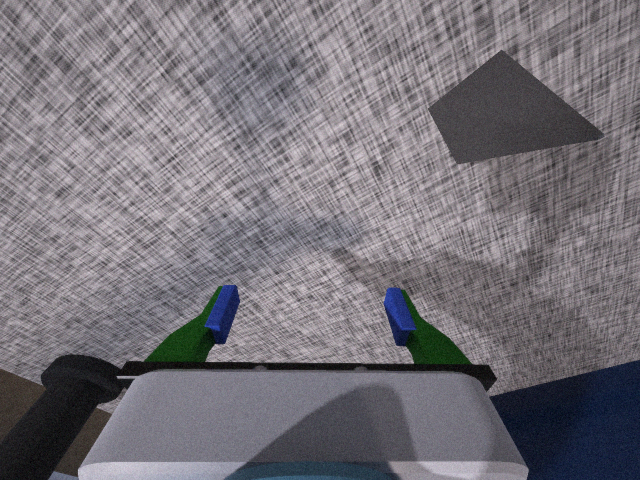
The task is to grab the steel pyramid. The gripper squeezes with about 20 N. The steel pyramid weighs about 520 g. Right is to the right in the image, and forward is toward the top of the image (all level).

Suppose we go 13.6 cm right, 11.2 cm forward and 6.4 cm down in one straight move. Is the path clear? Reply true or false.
false
